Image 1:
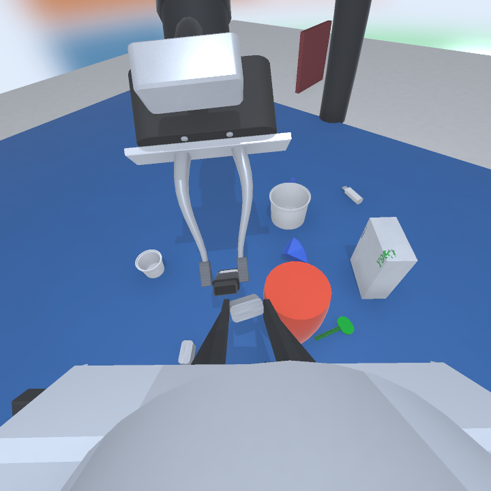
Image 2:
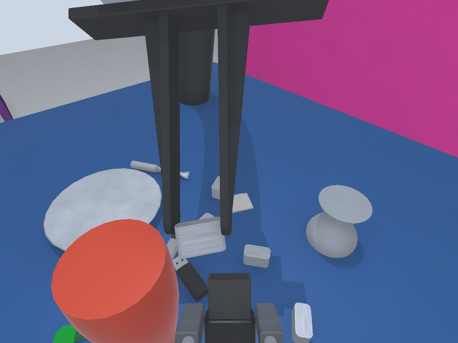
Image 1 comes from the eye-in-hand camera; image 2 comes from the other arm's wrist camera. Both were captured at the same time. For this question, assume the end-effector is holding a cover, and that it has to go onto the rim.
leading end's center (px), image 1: [244, 304]
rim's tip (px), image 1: [225, 289]
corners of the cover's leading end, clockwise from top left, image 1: [227, 302], [256, 292], [260, 307], [231, 317]
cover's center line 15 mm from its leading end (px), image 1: [247, 310]
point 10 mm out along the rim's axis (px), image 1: [224, 292]
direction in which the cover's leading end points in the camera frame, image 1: [-0.17, -0.04, 0.99]
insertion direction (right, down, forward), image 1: [-0.04, -0.06, 1.00]
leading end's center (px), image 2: [202, 251]
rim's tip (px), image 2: [229, 276]
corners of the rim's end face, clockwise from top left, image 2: [209, 273], [249, 272], [251, 279], [207, 280]
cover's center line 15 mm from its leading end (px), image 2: [198, 221]
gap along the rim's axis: 7.8 mm
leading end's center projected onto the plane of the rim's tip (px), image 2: [202, 267]
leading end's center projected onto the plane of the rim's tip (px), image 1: [243, 302]
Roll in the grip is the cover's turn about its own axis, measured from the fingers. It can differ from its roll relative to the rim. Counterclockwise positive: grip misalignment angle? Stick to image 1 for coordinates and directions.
+16°
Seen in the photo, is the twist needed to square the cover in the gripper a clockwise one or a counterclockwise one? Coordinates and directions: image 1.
It's a clockwise twist.
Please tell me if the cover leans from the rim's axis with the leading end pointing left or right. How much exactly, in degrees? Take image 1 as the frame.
left, 7 degrees
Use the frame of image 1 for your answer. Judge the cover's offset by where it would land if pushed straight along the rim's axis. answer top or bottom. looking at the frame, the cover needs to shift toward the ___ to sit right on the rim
top
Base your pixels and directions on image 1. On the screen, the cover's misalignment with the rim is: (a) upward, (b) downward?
(b) downward
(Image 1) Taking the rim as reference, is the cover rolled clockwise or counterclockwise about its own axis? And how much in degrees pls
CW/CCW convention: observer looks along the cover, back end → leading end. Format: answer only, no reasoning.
counterclockwise, 9 degrees
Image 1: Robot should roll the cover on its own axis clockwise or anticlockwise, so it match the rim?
clockwise
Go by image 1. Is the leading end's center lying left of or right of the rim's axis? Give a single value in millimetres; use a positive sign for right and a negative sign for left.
14.6
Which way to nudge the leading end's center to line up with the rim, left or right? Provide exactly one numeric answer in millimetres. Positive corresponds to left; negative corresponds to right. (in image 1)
14.6
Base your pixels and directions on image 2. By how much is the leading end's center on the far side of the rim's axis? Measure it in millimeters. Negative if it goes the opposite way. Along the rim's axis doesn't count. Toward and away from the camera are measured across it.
12.4
